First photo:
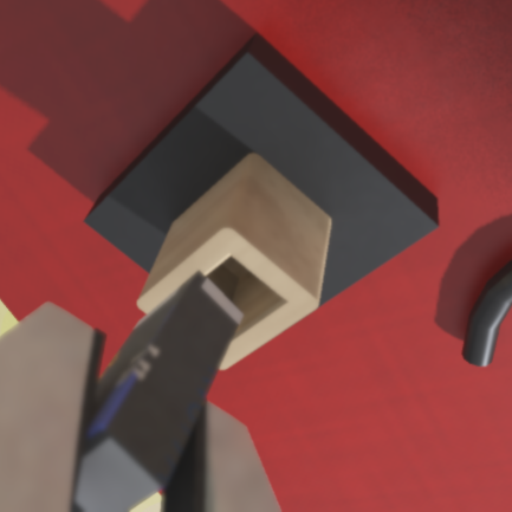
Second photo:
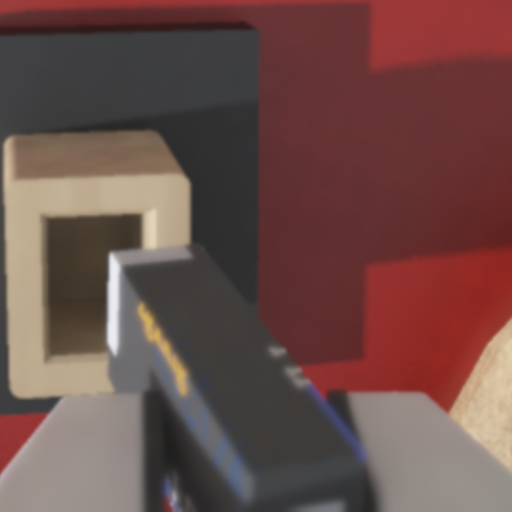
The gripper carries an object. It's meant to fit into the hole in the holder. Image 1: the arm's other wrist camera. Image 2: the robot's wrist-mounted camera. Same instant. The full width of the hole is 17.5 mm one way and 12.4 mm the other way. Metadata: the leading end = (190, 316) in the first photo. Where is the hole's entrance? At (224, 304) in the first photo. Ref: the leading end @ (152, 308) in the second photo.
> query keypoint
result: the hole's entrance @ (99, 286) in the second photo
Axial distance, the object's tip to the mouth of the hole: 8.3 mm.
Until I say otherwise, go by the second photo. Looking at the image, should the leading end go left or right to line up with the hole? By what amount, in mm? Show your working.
Leading end at (152, 308), hole at (99, 286)
Gap along the axis ≈ 8.3 mm
Pushed straight in, it lands at (144, 284)
Its miss has a component of 43.2 px right
Scale that way ≈ 8.31 px/mm
Offset = 43.2 / 8.31 = 5.2 mm
Answer: Left, 5.2 mm

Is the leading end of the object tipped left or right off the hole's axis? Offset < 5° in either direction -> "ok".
Left

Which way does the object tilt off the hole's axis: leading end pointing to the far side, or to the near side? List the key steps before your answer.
Leading end at (152, 308)
30 mm back along its center line: (249, 462)
If it were straight, that would be at (193, 427)
The difference has a component of 54.5 px to the far side
At about 10.29 px/mm, that's 54.5 / 10.29 = 5.3 mm
Its rear end leans asin(5.3 / 30) = 10° that way, so its leading end points to the near side
Answer: Near side
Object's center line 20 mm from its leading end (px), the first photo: (152, 383)
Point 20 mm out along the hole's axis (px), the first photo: (198, 386)
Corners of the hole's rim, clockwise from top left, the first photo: (168, 306), (230, 257), (283, 301), (218, 346)
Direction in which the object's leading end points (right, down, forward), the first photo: [0.28, -0.37, 0.88]
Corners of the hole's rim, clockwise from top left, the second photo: (46, 218), (150, 214), (151, 353), (49, 358)
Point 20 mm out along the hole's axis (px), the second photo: (114, 350)
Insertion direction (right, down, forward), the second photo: [-0.12, -0.14, 0.98]
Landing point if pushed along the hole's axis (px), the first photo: (201, 285)

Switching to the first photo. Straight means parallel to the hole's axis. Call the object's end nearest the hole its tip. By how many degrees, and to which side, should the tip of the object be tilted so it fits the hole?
6° to the left
